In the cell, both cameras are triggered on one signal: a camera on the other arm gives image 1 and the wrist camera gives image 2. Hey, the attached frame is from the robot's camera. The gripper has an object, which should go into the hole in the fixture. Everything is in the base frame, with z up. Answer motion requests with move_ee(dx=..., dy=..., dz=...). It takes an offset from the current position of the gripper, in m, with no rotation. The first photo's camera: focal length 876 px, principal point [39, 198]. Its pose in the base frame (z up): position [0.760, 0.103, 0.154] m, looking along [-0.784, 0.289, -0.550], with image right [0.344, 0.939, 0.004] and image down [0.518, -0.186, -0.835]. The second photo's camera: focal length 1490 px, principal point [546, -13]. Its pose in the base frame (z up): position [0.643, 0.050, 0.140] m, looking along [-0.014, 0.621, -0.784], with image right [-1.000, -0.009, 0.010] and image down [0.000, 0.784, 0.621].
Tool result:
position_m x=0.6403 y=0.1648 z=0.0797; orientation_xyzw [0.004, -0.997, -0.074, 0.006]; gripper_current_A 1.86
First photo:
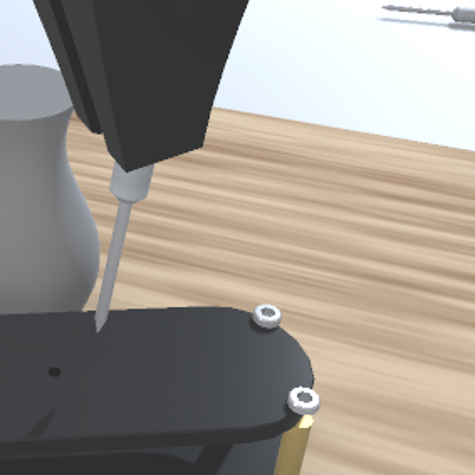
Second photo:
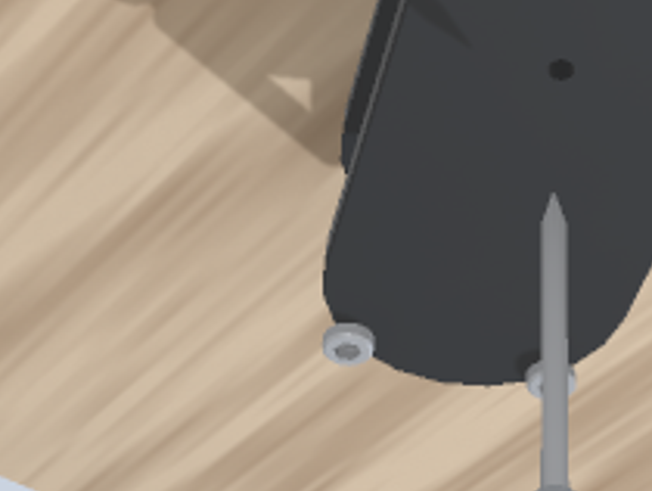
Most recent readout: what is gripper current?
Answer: 1.86 A
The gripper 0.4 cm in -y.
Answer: move_ee(dx=0.0000, dy=-0.0040, dz=0.0000)
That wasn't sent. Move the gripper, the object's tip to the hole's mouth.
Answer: move_ee(dx=-0.0008, dy=-0.0088, dz=-0.0089)
